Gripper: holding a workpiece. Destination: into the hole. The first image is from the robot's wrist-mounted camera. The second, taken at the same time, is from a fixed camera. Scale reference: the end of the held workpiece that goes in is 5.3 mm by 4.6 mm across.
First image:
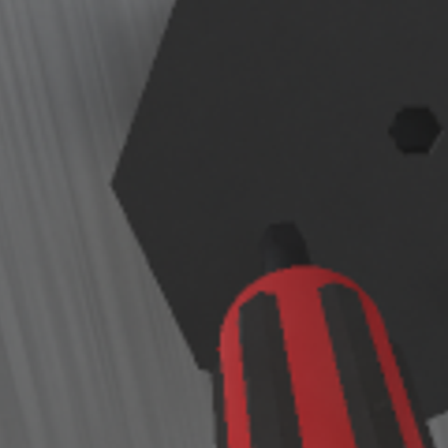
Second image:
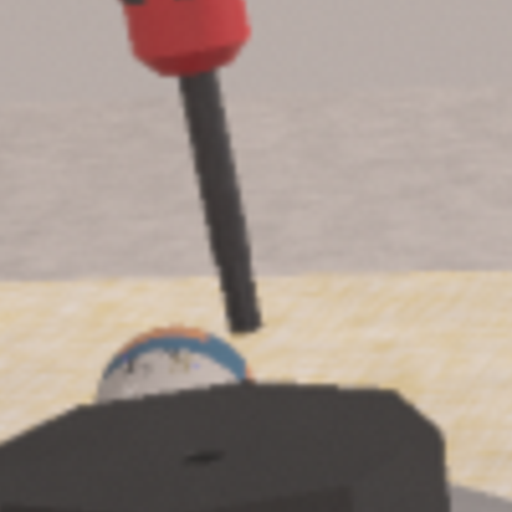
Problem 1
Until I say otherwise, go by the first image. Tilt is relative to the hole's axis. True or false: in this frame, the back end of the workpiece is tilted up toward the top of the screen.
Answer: False
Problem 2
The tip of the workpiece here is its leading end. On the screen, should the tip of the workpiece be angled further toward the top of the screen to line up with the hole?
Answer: No
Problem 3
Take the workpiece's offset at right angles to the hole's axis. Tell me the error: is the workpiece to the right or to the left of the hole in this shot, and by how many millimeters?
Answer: To the left, 15.7 millimeters
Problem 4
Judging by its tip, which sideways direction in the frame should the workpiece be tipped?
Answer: Right
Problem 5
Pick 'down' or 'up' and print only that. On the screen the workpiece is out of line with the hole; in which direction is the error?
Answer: down
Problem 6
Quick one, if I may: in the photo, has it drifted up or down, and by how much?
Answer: Down, 10.9 mm
